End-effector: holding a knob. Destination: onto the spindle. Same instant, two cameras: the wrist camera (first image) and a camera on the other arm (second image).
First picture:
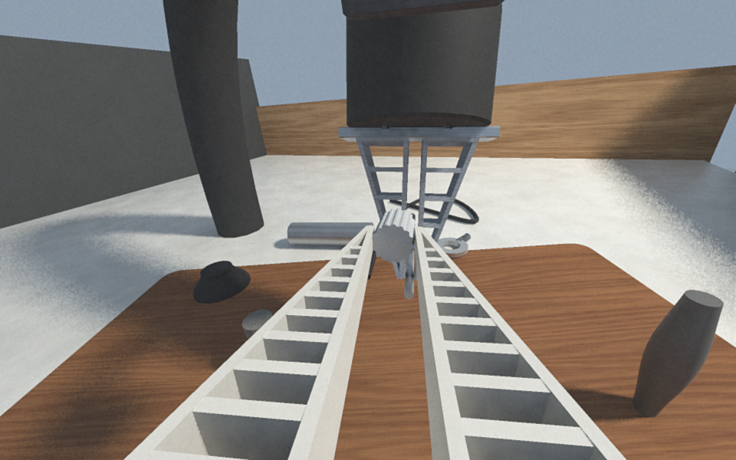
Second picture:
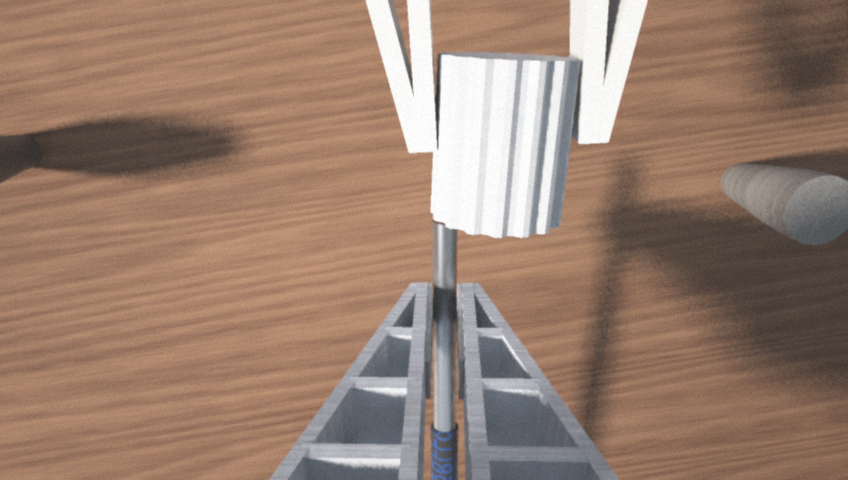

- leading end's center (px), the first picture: (397, 225)
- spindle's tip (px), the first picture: (408, 294)
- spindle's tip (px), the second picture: (444, 220)
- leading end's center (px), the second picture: (495, 215)
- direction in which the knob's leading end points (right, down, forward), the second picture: [-0.03, 0.93, 0.36]
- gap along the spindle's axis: 1.87 cm
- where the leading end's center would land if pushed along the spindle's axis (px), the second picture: (491, 337)
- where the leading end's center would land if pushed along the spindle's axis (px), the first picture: (399, 212)
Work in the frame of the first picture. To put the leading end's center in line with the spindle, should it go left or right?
right
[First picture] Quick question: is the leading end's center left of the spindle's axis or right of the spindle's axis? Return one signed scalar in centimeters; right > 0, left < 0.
-0.88
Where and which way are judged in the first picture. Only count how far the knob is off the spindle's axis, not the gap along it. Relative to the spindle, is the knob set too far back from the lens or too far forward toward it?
Too far forward toward the lens, 51.0 mm.
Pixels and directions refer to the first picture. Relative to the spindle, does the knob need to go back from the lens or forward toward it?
Back from the lens, 51.0 mm.
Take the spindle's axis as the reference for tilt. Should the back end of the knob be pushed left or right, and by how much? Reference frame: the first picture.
Right, 2.6°
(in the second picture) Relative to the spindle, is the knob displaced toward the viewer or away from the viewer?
Toward the viewer
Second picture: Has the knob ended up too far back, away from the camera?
No
